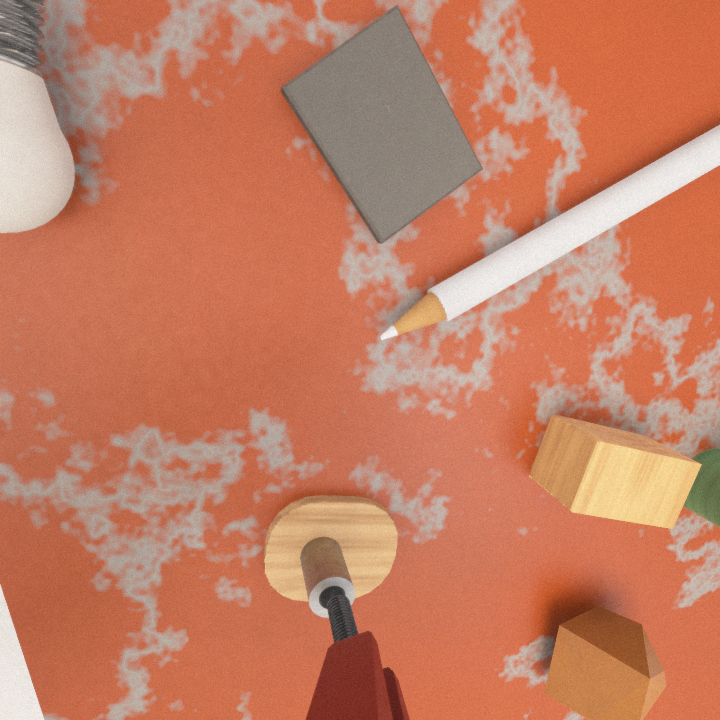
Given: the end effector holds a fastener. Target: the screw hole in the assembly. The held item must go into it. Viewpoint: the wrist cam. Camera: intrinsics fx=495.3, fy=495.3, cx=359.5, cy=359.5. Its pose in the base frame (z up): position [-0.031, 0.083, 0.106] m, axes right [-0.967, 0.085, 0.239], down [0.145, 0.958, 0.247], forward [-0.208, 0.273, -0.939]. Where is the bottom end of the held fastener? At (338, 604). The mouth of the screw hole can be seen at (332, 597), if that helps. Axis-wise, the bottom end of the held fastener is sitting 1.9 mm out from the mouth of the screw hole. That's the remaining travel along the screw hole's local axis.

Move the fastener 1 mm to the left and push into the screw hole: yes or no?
Yes. It's already straight, so go ahead.
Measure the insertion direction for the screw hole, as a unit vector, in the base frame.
[0.00, 0.00, -1.00]
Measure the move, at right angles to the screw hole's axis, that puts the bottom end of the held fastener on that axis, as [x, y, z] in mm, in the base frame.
[0.9, -0.3, 0.0]
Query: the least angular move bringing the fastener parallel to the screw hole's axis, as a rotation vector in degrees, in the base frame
[0, -2, 0]
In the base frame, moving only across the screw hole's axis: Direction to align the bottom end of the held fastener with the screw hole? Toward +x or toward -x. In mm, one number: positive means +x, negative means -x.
1
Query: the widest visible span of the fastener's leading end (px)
23 px
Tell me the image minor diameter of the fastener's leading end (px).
19 px
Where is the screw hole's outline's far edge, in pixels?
(335, 608)
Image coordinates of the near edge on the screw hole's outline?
(329, 586)
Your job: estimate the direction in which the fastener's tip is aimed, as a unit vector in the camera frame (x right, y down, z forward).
[-0.21, -0.25, 0.94]
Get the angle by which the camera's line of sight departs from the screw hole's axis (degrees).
41 degrees
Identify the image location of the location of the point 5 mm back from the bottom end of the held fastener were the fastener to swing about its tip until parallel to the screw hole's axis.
(343, 621)
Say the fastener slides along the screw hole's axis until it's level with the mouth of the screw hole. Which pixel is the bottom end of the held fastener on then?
(336, 597)
